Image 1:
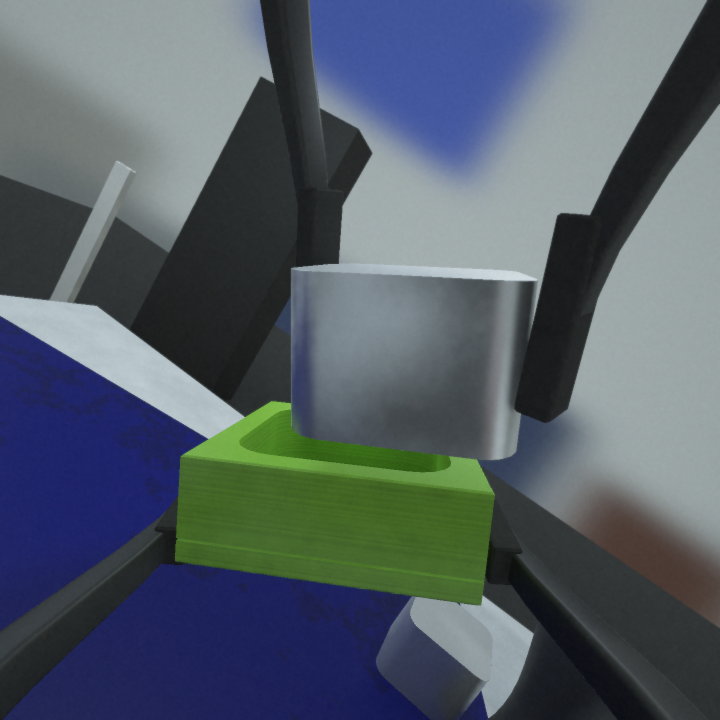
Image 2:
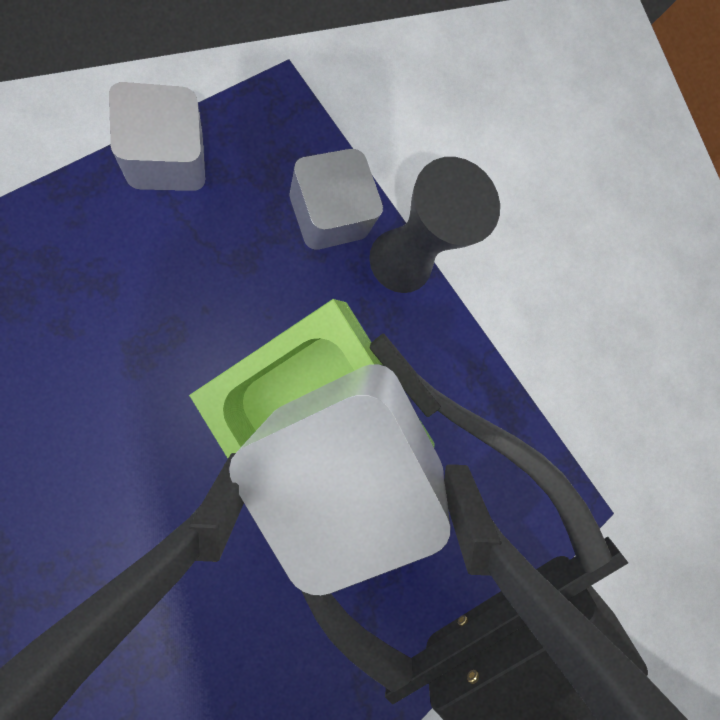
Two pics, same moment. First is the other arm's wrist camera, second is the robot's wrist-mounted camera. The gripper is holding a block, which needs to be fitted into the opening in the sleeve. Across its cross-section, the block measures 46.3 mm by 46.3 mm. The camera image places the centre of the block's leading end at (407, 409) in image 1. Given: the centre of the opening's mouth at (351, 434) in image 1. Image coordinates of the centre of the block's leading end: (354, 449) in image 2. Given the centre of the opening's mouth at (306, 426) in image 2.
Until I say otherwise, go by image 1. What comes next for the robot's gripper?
Tilt the block's back end 2 degrees to the right and 9 degrees away from the viewer, pivoting on its leading end. Roll it 6 degrees anticlockwise, as seen from its back end. Move the block 13.6 mm to the left and 14.6 mm away from the viewer. Then guide it straight in.
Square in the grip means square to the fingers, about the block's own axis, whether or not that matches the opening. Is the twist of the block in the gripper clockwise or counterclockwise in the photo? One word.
counterclockwise
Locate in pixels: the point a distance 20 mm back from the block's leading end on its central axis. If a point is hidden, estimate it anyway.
(413, 326)
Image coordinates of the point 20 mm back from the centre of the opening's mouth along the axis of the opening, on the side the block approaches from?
(358, 361)
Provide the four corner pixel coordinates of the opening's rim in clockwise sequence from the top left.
(225, 449), (285, 406), (438, 423), (455, 477)
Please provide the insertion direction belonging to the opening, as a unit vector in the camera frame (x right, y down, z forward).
[-0.09, 0.99, 0.10]
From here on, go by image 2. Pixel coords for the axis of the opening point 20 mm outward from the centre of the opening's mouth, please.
(287, 440)
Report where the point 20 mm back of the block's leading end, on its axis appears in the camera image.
(345, 478)
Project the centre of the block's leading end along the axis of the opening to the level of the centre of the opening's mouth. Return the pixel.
(360, 440)
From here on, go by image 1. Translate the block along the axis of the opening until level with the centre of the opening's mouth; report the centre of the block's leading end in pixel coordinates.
(403, 455)
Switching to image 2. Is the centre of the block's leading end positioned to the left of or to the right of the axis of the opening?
Right
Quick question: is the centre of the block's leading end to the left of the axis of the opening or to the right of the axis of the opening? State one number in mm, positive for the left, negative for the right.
-19.6
